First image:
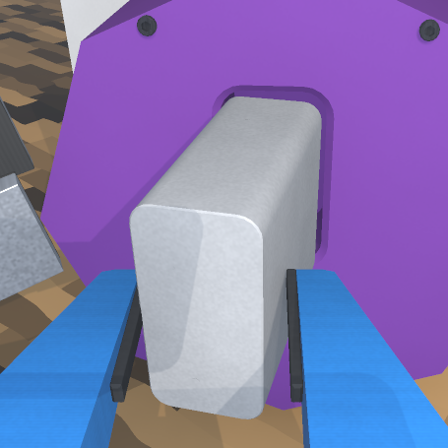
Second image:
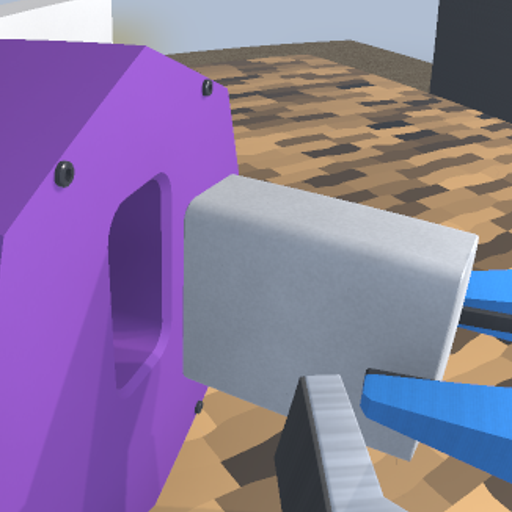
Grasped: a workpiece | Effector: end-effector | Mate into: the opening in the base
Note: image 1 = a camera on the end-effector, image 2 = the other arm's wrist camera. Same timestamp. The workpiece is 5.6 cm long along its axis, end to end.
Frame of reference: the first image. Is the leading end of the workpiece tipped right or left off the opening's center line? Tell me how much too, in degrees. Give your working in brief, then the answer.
Leading end at [271, 190]
50 mm back along its center line: [210, 302]
If it were straight, that would be at [246, 308]
The difference has a component of 36.3 px left
At about 5.22 px/mm, that's 36.3 / 5.22 = 7.0 mm
Its tail end leans asin(7.0 / 50) = 8° that way, so its leading end points right
Answer: Right, 8 degrees
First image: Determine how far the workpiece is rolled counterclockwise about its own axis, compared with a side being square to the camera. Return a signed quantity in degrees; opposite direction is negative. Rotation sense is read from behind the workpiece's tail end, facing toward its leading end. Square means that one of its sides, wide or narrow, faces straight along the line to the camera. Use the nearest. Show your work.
Across its leading end, its midline runs from [225, 185] to [318, 195]
Square to the camera, that would run from [229, 167] to [312, 212]
So it's rolled about 25° counterclockwise
Answer: 25
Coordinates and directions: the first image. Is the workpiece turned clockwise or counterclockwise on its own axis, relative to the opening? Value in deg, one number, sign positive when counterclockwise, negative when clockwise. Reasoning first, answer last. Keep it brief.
Across its leading end, its midline runs from [225, 185] to [318, 195]
Matched to the opening, that would run from [225, 185] to [318, 194]
So it's rolled about 1° clockwise
Answer: -1
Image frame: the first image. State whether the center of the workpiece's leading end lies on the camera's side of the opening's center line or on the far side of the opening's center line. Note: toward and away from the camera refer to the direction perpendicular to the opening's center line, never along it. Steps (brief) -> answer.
The first image: leading end at [271, 190], opening at [272, 184]
The second image: leading end at [209, 278], opening at [144, 289]
Let g be the gap along the axis, d the offset away from the first image's camera, and s the offset to the right in the first image
s ≈ 0.0 mm
In the first image it looks 1.5 mm out along the axis: 0.45 g + 0.89 d = 1.5
In the second image it looks 14.1 mm out along the axis: 0.92 g + 0.16 d + 0.36 s = 14.1
Solving: g = 16.5 mm, d = -6.6 mm
Answer: Camera's side
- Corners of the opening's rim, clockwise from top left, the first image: [217, 92], [327, 95], [320, 264], [226, 259]
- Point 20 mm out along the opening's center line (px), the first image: [265, 219]
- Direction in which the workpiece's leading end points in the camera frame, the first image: [0.24, -0.55, 0.80]
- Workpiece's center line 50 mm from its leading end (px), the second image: [417, 344]
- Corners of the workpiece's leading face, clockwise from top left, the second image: [182, 203], [237, 169], [229, 335], [181, 383]
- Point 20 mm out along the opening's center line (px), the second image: [220, 308]
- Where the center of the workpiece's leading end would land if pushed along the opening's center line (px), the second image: [146, 263]
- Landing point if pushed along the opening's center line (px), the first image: [277, 162]
